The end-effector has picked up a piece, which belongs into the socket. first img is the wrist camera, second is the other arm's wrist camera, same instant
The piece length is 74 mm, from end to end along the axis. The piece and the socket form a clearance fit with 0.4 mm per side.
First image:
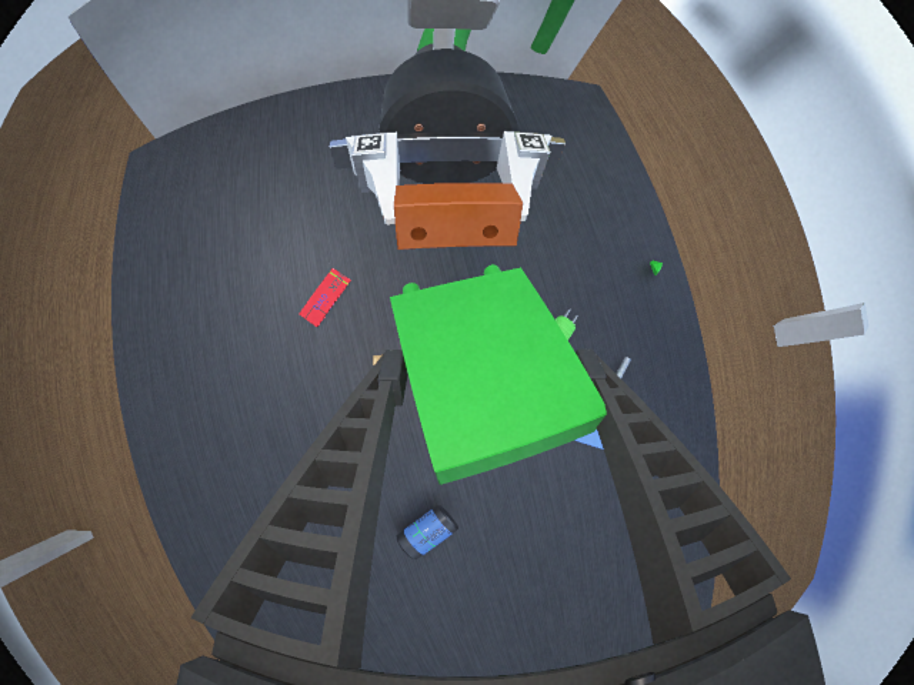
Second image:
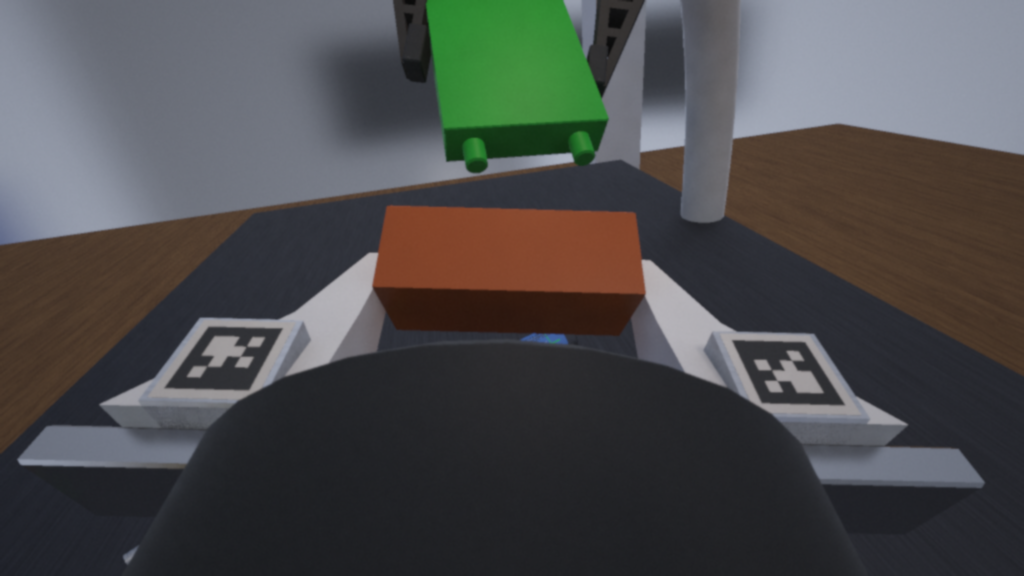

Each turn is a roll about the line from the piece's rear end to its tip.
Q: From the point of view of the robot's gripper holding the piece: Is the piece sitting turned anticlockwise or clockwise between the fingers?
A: Anticlockwise
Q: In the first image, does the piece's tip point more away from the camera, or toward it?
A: Away
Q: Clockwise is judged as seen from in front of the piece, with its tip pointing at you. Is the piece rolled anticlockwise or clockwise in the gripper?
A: Clockwise
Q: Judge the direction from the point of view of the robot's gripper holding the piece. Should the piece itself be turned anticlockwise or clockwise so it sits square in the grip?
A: Clockwise
